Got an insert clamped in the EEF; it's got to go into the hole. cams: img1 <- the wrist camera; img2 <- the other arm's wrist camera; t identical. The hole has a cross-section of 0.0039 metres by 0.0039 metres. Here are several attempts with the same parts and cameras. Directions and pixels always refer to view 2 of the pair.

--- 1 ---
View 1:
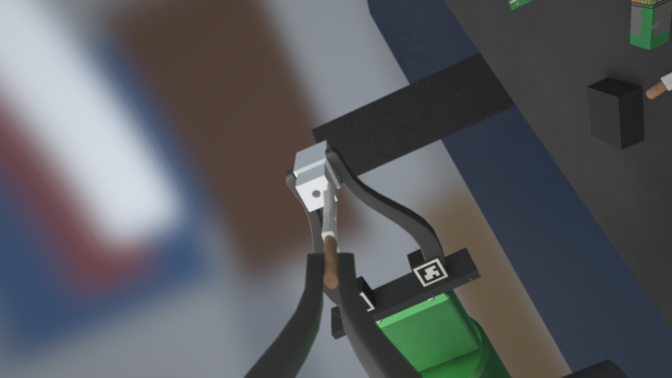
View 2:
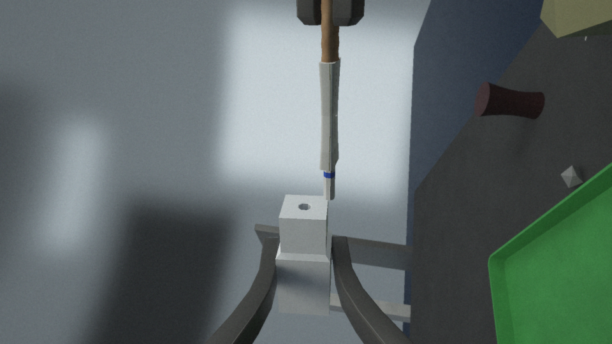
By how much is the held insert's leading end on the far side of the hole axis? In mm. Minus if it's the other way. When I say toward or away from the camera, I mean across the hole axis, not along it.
+1.6

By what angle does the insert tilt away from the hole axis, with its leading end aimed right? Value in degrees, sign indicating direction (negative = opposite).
+1

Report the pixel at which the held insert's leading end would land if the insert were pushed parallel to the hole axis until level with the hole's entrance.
[329, 203]

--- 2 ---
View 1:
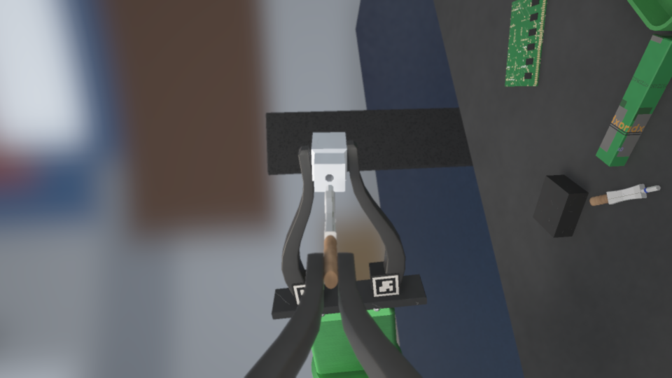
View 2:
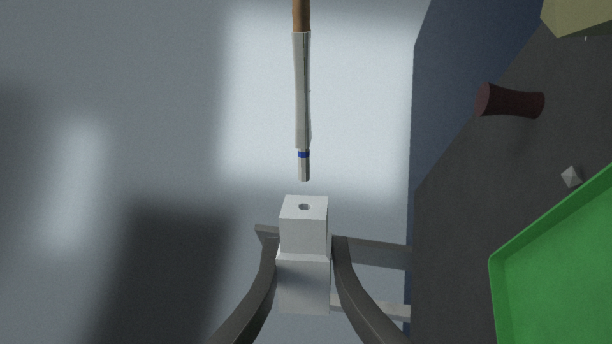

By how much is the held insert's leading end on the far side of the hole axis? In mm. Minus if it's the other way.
0.0

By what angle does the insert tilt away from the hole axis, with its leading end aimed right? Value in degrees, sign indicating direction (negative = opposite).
0

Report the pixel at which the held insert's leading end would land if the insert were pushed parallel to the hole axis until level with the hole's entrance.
[304, 206]

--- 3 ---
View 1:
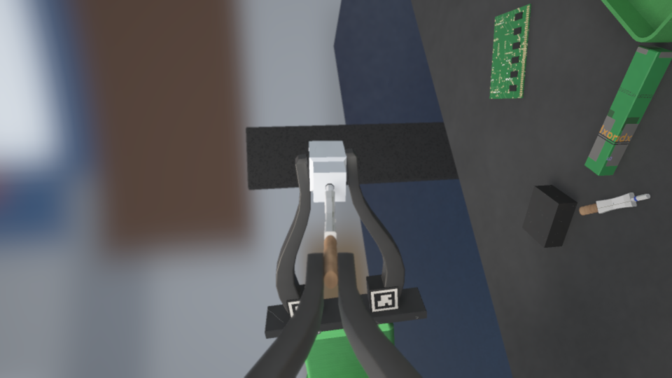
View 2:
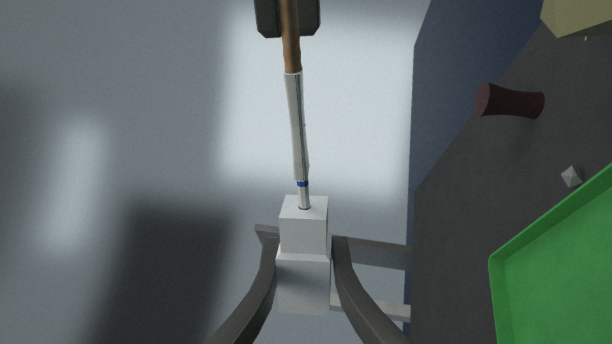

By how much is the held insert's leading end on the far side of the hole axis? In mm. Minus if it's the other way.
0.0

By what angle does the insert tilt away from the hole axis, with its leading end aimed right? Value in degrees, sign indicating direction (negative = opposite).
+3

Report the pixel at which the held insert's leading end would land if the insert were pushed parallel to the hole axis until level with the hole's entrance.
[304, 206]

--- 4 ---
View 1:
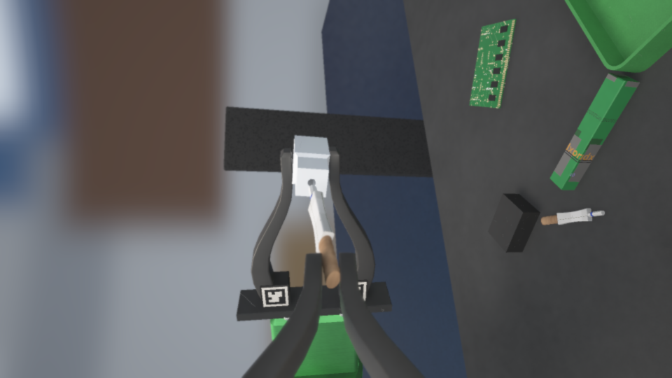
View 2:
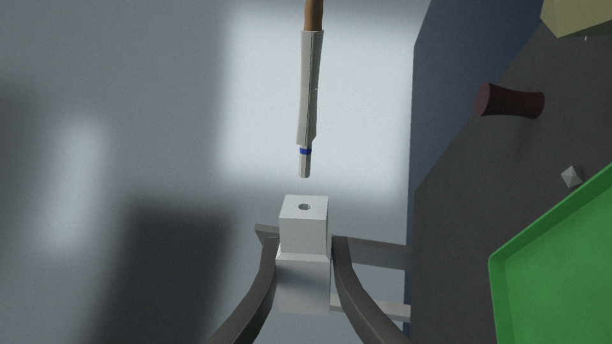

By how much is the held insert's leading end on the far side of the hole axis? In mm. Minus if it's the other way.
+2.4

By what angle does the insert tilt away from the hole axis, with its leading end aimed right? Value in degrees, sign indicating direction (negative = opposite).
-4

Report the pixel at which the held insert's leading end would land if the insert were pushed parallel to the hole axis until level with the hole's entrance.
[304, 202]

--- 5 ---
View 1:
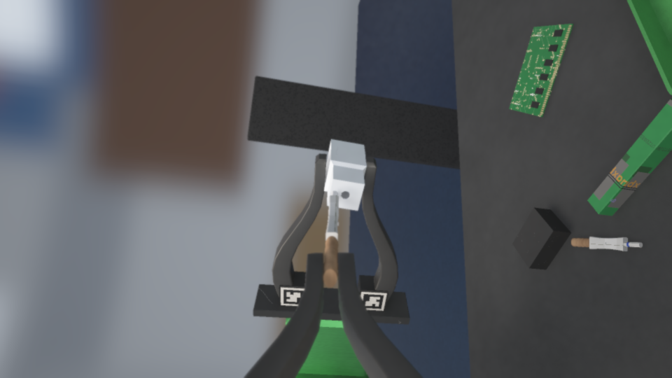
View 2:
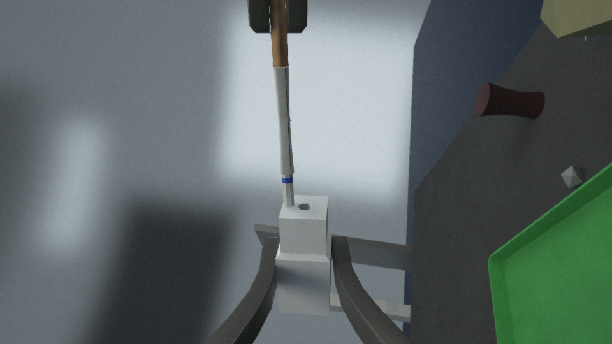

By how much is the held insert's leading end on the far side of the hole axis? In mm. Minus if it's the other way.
+0.7

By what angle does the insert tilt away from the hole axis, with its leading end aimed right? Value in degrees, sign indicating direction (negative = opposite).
+1

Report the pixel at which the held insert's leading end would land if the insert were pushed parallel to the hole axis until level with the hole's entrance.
[288, 205]

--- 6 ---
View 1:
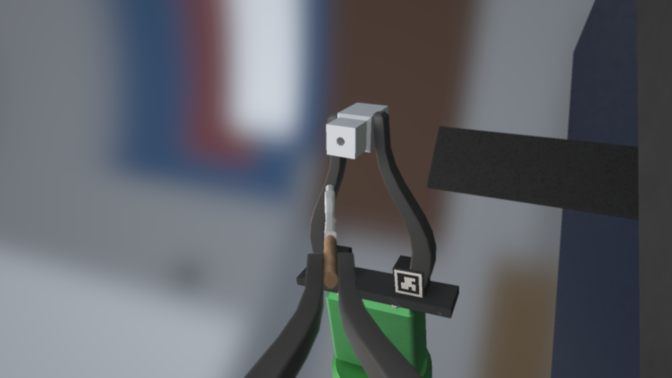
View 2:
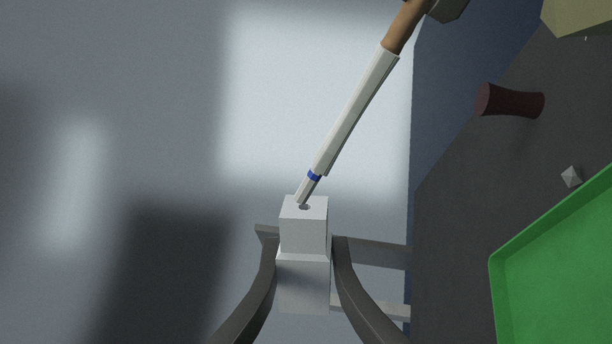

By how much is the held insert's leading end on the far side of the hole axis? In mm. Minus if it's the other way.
-17.6

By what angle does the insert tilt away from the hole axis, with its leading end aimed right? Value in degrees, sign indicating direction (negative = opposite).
-27

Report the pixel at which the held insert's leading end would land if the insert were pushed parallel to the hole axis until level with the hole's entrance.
[300, 239]
